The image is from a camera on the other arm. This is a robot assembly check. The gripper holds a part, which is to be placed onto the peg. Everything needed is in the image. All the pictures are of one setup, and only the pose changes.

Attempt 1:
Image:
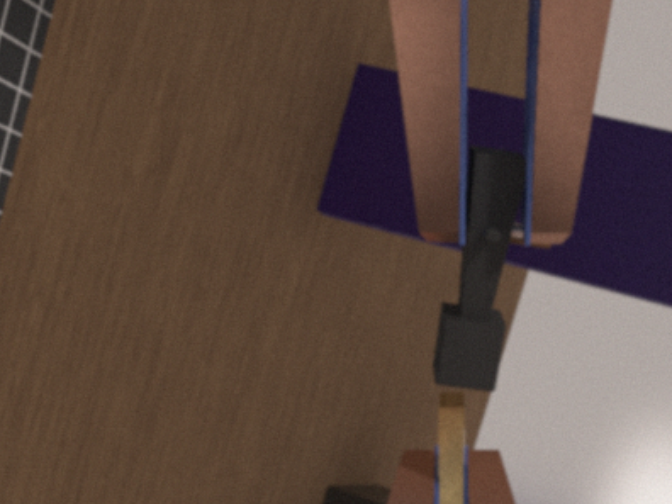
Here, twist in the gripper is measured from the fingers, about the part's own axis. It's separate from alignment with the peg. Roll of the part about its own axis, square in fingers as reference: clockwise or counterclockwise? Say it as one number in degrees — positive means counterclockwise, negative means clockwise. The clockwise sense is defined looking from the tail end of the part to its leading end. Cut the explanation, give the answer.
+4

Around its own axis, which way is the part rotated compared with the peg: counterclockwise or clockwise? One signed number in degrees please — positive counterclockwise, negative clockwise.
+4

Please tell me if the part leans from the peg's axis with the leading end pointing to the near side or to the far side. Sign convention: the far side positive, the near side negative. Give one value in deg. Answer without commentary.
-7

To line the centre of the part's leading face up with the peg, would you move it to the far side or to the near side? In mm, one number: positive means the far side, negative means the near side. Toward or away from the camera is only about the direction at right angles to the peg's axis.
+1.2

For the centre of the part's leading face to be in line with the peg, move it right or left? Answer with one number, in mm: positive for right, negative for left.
-1.7

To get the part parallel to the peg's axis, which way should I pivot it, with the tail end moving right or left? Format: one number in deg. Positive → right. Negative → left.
-8

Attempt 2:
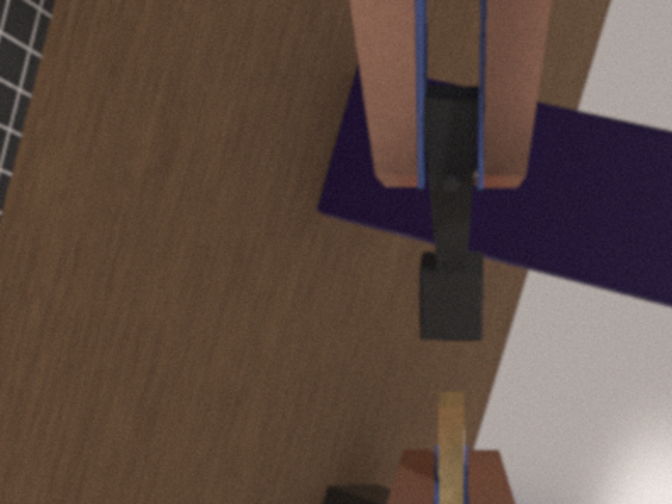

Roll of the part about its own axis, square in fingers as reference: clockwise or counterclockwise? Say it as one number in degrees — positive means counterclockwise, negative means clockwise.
0

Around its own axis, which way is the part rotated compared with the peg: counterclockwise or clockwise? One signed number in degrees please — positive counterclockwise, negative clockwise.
0

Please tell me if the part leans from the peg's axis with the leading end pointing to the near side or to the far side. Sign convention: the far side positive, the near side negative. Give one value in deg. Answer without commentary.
0

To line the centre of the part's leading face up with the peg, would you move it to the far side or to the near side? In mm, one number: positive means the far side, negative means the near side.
0.0

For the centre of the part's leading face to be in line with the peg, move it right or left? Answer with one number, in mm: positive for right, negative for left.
0.0

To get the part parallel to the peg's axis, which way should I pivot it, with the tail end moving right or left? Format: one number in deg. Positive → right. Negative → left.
0

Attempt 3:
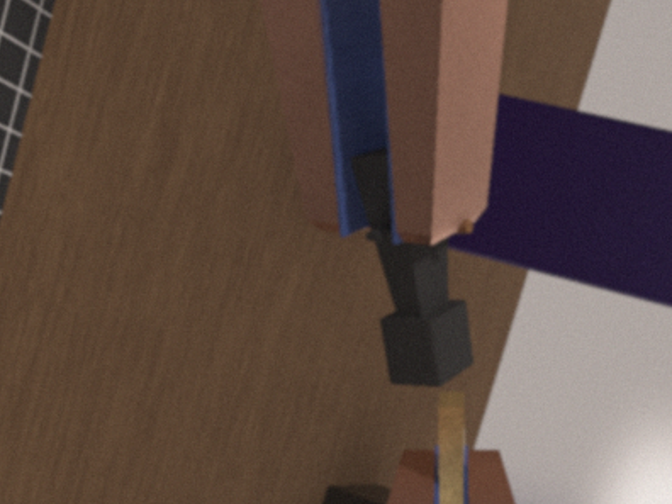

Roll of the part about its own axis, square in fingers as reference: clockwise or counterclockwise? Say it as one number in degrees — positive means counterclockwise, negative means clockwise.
0

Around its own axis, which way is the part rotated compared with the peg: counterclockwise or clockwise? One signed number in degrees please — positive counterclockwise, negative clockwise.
-27

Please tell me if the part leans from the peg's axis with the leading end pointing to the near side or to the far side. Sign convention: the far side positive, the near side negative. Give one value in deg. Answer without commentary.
-5

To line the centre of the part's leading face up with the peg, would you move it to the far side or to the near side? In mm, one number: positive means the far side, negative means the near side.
+1.4

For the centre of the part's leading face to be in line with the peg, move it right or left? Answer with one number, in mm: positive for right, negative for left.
+2.8

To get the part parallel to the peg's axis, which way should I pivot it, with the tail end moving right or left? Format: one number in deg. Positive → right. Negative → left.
+8

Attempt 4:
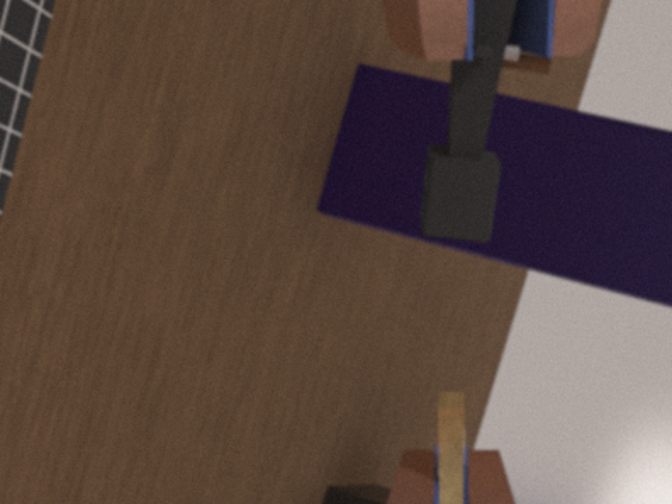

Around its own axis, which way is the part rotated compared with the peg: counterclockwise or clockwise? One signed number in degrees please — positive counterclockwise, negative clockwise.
+4

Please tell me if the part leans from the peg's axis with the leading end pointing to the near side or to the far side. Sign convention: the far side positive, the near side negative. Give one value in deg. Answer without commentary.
-2

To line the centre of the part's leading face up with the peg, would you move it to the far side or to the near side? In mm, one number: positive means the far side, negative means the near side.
+5.4

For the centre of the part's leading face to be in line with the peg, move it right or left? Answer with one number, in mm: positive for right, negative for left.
-0.2

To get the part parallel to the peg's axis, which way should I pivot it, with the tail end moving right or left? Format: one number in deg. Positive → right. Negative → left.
-7

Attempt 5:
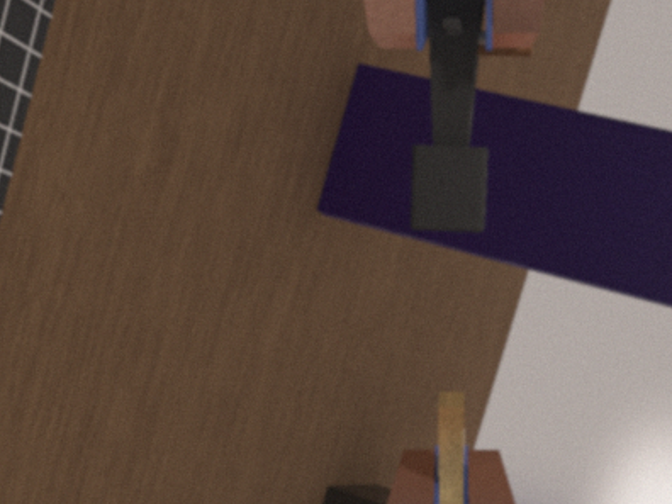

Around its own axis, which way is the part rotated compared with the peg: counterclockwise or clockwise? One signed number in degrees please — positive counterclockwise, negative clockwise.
-2

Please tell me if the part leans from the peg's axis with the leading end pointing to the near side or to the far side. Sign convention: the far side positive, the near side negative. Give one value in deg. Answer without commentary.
-13

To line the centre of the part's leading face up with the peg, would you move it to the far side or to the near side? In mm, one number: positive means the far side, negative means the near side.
+11.2

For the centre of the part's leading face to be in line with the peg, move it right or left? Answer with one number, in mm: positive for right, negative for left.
+0.5

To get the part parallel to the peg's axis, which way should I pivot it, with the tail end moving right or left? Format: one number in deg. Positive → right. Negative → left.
-2

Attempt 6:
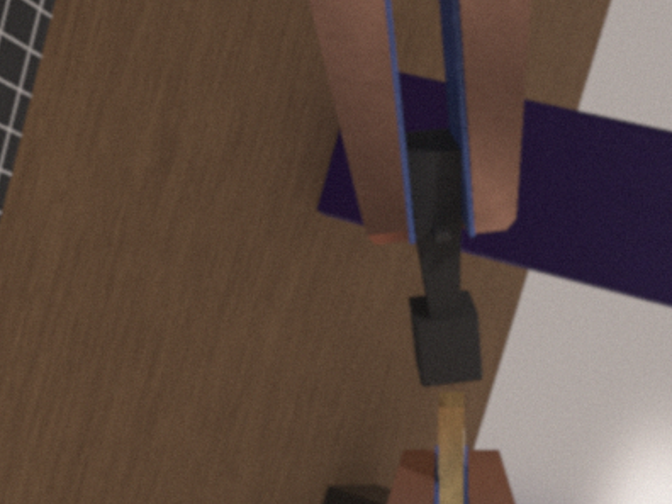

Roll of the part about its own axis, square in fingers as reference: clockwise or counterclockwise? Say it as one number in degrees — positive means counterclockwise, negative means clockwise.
0

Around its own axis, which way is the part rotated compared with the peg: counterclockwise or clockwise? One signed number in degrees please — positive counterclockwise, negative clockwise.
+8

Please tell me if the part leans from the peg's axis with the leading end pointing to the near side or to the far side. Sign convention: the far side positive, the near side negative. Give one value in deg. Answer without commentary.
+2

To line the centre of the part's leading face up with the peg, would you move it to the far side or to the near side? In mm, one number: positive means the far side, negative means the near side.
+3.1

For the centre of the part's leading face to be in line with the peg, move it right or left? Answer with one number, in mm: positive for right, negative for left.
+0.5

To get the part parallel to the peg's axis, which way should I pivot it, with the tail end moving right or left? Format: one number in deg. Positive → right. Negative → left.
+5
